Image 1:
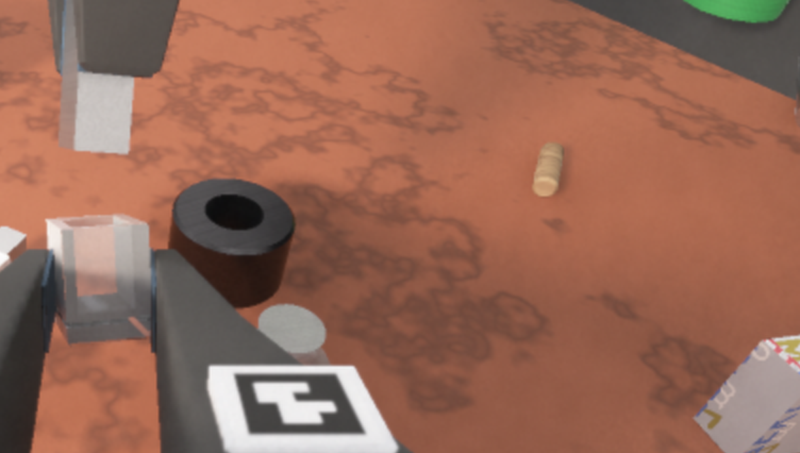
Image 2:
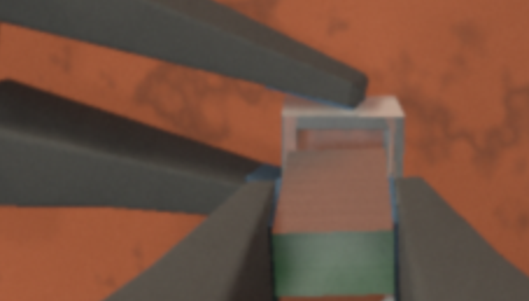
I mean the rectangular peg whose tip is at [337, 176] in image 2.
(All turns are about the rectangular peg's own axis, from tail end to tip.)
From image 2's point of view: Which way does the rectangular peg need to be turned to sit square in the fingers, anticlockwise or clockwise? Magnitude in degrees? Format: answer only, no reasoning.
0°
